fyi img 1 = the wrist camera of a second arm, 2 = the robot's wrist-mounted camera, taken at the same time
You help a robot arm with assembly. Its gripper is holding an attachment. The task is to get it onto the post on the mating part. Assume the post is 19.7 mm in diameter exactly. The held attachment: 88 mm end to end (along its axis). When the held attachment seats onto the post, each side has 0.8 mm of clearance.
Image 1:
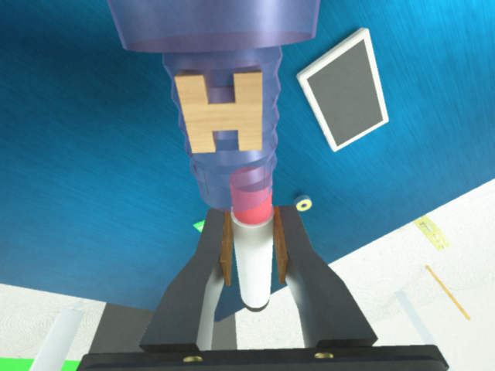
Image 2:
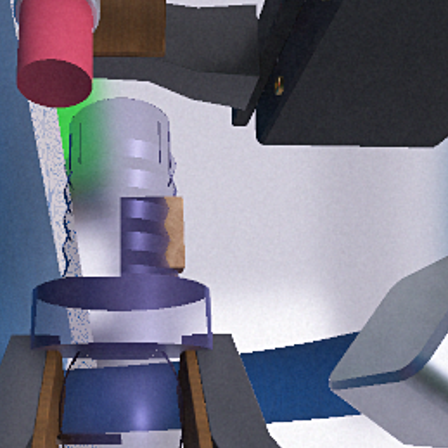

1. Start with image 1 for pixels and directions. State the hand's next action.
Shift the attachment 6.3 mm right and 16.5 mm away from the camera. Then push it straight on.

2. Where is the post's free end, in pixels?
(250,178)

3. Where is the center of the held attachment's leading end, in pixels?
(236,186)

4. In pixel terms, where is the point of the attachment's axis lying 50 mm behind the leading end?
(218,13)

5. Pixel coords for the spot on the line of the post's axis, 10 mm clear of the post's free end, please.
(250,159)

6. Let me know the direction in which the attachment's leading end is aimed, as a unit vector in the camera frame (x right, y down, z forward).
[0.04, 0.77, 0.63]

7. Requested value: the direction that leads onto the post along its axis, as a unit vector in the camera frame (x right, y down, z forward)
[0.04, 0.77, 0.63]

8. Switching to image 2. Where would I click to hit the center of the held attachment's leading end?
(119,127)

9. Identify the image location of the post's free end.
(54,85)

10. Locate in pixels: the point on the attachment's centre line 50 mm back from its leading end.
(120,313)

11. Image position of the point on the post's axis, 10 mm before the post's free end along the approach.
(53,119)

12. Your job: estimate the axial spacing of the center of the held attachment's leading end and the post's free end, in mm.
9.1 mm

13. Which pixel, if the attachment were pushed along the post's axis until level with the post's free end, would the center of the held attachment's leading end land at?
(119,97)

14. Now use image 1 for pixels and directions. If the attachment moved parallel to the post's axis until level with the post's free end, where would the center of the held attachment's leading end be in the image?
(237,204)

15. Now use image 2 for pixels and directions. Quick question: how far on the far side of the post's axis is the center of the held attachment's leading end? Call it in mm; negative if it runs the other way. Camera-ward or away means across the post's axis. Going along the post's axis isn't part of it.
4.3
